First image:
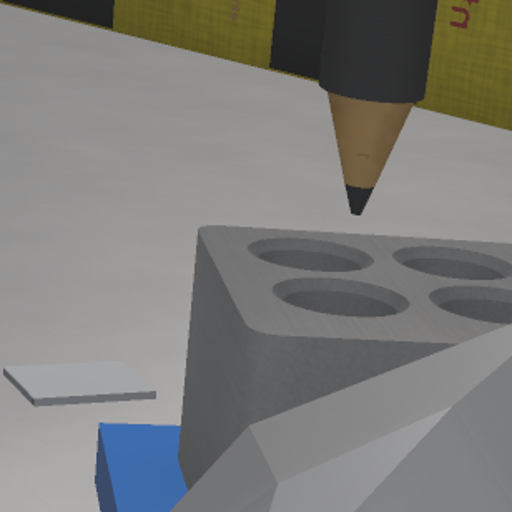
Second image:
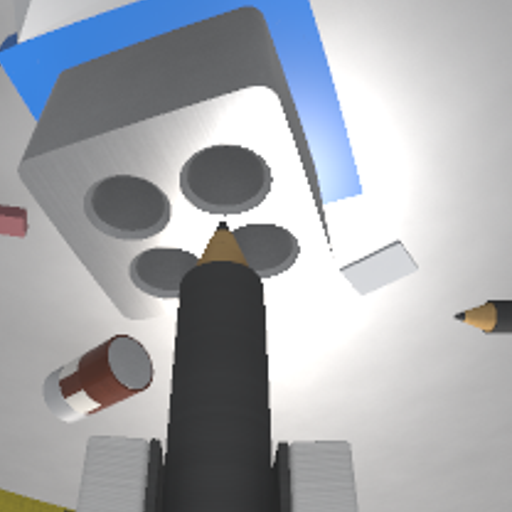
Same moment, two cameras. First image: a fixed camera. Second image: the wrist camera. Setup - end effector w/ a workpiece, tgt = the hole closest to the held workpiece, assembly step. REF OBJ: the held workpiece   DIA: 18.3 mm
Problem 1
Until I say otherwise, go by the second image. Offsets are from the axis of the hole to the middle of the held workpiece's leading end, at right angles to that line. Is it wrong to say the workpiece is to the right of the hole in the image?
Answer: Yes
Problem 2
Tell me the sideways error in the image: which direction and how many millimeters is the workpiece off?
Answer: Left, 1 mm
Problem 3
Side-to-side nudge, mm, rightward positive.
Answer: 1 mm
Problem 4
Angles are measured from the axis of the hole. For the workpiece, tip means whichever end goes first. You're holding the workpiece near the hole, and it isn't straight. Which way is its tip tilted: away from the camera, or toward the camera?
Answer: away
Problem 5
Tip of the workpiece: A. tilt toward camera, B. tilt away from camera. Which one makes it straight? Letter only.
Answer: A
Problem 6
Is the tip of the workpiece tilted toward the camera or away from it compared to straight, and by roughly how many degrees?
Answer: Away from the camera, 2.7°
